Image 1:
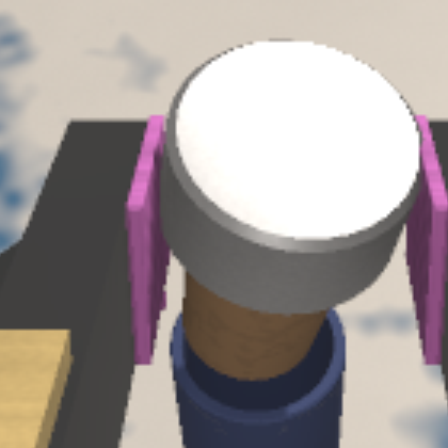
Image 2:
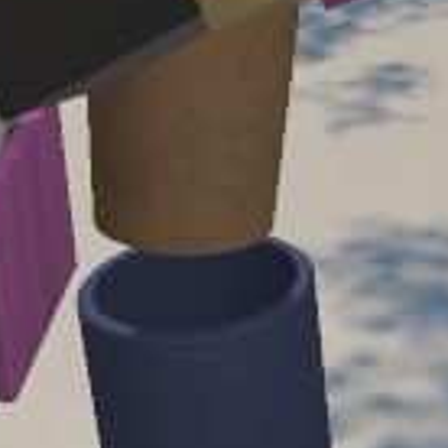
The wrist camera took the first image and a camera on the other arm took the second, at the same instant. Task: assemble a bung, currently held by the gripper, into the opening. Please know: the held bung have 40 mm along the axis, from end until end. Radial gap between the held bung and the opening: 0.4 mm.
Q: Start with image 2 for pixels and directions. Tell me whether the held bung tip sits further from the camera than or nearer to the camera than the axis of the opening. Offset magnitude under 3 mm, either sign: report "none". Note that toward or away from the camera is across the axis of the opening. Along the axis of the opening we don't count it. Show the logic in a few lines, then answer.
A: Image 2: tip at (184, 220), opening at (195, 280)
Image 1: tip at (249, 319), opening at (257, 342)
Let g be the gap along the axis, d the offset away from image 2's camera, and s the offset to the right in image 2
s ≈ -0.4 mm
In image 2 it looks 6.1 mm out along the axis: 0.89 g + 0.45 d = 6.1
In image 1 it looks -1.0 mm across the axis (right is positive): 0.61 d + 0.79 s = -1.0
Solving: g = 7.4 mm, d = -1.1 mm
Answer: none

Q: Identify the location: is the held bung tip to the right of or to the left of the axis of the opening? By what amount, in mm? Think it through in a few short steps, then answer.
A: Tip at (184, 220), opening at (195, 280)
Gap along the axis ≈ 7.4 mm
Pushed straight in, it lands at (193, 286)
Its miss has a component of 3.7 px to the left
Scale that way ≈ 10.0 px/mm
Offset = 3.7 / 10.0 = 0.4 mm
Answer: 0.4 mm left

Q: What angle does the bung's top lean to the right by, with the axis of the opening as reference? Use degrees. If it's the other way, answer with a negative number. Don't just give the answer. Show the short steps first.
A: Tip at (184, 220)
10 mm back along its center line: (187, 124)
If it were straight, that would be at (172, 127)
The difference has a component of 16.0 px to the right
At about 10.47 px/mm, that's 16.0 / 10.47 = 1.5 mm
Its top leans asin(1.5 / 10) = 9° that way, so its tip points to the left
Answer: +9
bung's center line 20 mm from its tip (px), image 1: (271, 237)
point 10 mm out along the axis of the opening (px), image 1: (256, 303)
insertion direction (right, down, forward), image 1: [0.00, 0.61, 0.79]
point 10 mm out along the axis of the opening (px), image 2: (184, 191)
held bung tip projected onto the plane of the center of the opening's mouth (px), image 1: (250, 347)
